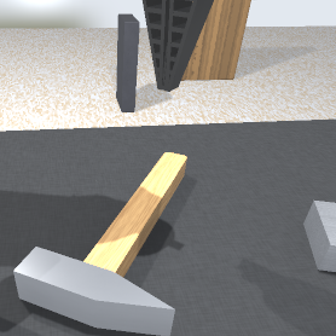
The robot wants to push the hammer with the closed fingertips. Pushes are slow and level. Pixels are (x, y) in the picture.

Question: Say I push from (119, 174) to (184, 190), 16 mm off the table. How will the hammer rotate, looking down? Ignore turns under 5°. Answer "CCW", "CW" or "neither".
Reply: CW
